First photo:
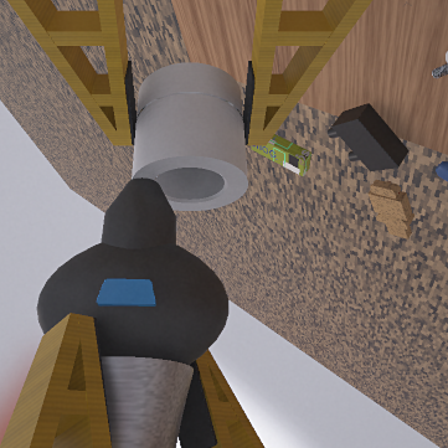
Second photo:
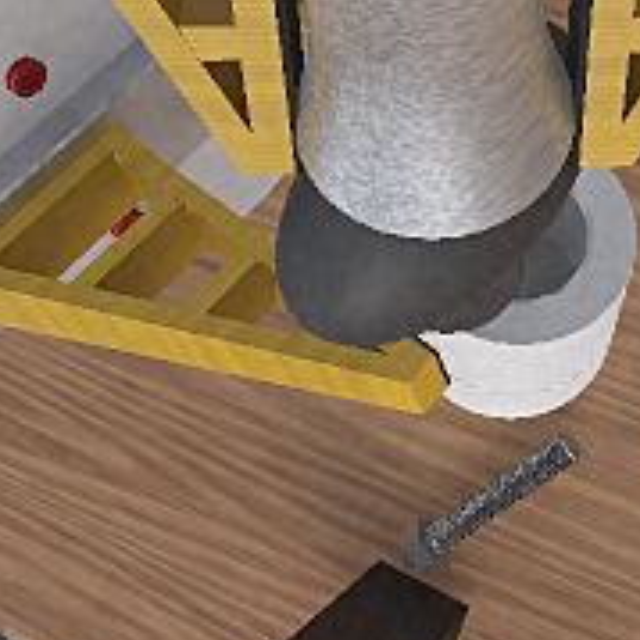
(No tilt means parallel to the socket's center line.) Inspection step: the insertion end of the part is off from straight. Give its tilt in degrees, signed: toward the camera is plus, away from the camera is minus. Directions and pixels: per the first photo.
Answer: -2.1°
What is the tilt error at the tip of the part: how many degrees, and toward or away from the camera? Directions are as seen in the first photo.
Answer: 2.1° away from the camera
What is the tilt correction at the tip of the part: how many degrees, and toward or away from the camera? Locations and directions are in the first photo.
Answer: 2.1° toward the camera
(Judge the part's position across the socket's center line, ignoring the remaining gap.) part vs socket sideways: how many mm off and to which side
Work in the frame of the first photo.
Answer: 9.6 mm, left
